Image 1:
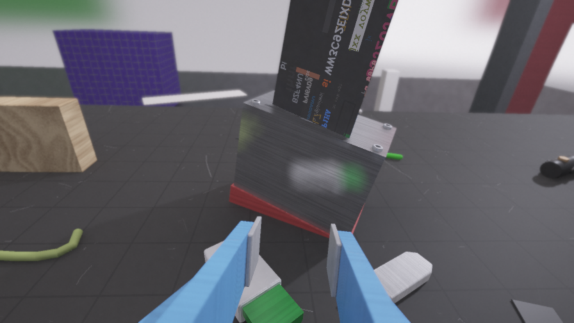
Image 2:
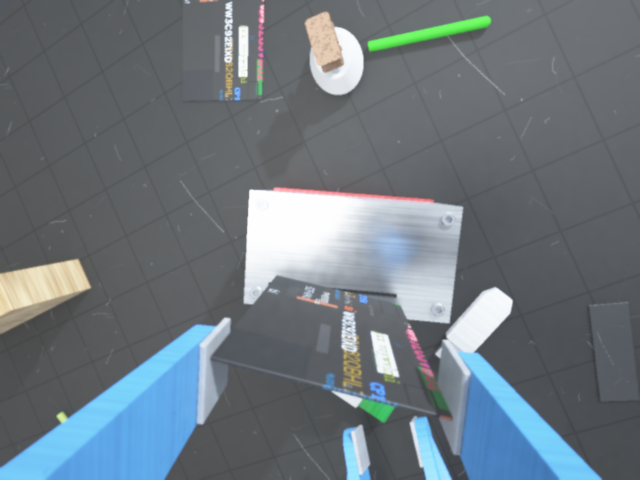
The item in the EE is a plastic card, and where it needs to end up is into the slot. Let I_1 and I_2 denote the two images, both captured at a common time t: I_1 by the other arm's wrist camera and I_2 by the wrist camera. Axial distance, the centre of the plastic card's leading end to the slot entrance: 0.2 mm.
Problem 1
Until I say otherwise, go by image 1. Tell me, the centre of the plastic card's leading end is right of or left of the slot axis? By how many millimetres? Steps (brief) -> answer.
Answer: Tip at [308, 120], slot at [304, 118]
Gap along the axis ≈ 0.2 mm
Pushed straight in, it lands at [308, 120]
Its miss has a component of 4.1 px right
Scale that way ≈ 1.69 px/mm
Offset = 4.1 / 1.69 = 2.4 mm
Answer: Right, 2.4 mm

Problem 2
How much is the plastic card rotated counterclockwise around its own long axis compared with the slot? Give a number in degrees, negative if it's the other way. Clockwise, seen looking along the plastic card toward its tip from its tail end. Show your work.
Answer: Across its tip, its midline runs from [274, 104] to [347, 137]
Matched to the slot, that would run from [271, 106] to [349, 135]
So it's rolled about 8° clockwise
Answer: -8

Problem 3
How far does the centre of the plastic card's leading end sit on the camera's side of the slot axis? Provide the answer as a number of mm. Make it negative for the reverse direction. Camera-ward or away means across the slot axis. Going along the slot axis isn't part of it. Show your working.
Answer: Image 1: tip at [308, 120], slot at [304, 118]
Image 2: tip at [337, 290], slot at [331, 290]
Let g be the gap along the axis, d the offset away from image 1's camera, and s the offset to the right in image 1
s ≈ 2.4 mm
In image 1 it looks -0.1 mm out along the axis: 0.93 g + 0.37 d = -0.1
In image 2 it looks -0.1 mm out along the axis: 0.24 g - 0.91 d - 0.35 s = -0.1
Solving: g = 0.2 mm, d = -0.8 mm
Answer: 0.8

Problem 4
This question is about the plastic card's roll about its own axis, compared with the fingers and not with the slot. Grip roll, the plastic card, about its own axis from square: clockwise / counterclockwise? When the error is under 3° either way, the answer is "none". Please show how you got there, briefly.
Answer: Across its tip, its midline runs from [274, 104] to [347, 137]
Square in the fingers, that would run from [271, 106] to [349, 135]
So it's rolled about 8° clockwise
Answer: Clockwise

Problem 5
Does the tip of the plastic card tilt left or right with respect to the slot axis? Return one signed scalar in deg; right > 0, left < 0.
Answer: 0
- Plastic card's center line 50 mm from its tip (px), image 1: [331, 27]
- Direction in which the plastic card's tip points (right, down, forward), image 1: [-0.18, 0.83, 0.52]
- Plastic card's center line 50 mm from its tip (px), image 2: [334, 331]
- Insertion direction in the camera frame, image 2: [0.08, -0.11, 0.99]
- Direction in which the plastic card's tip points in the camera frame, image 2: [0.08, -0.11, 0.99]
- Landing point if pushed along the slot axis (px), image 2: [337, 290]

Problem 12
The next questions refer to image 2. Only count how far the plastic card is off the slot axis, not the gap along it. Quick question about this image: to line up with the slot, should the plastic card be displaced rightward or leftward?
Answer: It should be displaced leftward.

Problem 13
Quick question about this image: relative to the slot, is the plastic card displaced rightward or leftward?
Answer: It's displaced rightward.
